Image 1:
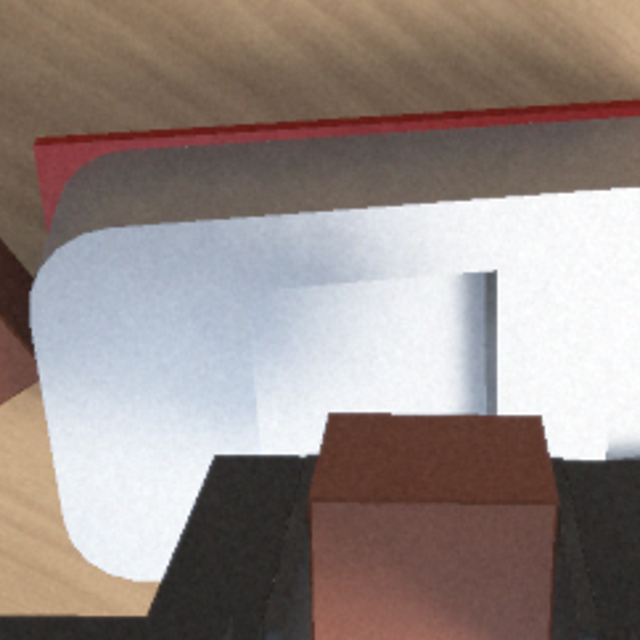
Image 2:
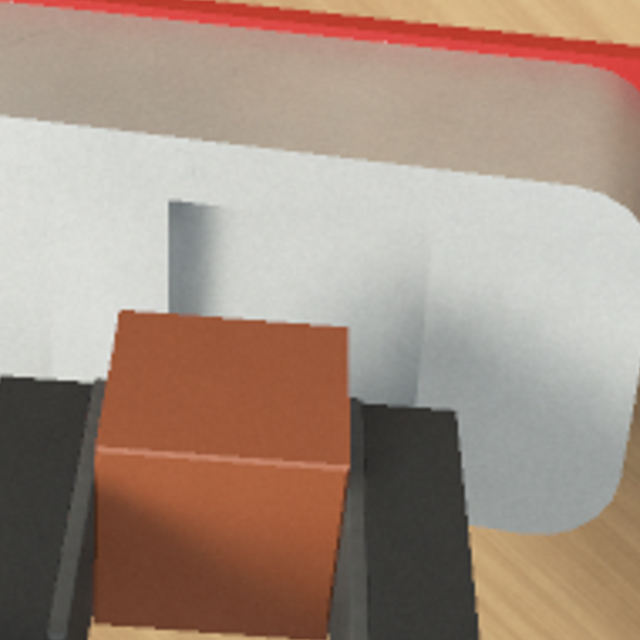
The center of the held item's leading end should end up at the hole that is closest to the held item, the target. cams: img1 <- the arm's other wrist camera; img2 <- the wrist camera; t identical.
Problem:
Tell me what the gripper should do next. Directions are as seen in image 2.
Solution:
Swing the held item's rear end 11° to the left, pivoting on its leading end. Turn it 3° anticlockwise, as seen from its rear end. Shift the held item 4 mm to the right and 3 mm away from the viewer. Then guide it straight in.
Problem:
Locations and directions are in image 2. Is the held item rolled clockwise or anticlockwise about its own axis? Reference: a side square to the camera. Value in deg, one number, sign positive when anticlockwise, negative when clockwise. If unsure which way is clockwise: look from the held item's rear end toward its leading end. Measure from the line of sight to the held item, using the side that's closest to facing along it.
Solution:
0
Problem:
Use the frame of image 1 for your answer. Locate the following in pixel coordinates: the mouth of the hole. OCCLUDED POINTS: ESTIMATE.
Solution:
(379, 394)
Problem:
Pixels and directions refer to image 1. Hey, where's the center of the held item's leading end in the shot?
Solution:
(433, 509)
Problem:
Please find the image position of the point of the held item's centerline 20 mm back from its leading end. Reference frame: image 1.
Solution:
(432, 597)
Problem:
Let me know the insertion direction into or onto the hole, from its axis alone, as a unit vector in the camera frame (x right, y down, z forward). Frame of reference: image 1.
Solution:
[-0.21, -0.40, 0.89]
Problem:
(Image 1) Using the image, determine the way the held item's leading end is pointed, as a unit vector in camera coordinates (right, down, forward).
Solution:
[-0.02, -0.33, 0.94]
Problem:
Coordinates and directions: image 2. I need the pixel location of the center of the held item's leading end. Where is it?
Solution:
(227, 404)
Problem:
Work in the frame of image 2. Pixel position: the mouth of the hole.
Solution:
(292, 330)
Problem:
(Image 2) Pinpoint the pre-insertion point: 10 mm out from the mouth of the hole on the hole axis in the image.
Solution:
(276, 374)
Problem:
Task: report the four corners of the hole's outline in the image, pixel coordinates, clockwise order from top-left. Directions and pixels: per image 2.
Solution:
(168, 199), (432, 233), (411, 455), (167, 417)
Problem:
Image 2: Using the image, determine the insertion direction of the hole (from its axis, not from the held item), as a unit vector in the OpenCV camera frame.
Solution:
[0.22, -0.49, 0.84]
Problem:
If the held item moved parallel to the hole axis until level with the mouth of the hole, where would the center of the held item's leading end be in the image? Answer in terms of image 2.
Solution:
(271, 299)
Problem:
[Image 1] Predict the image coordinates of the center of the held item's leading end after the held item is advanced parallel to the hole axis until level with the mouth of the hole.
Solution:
(402, 419)
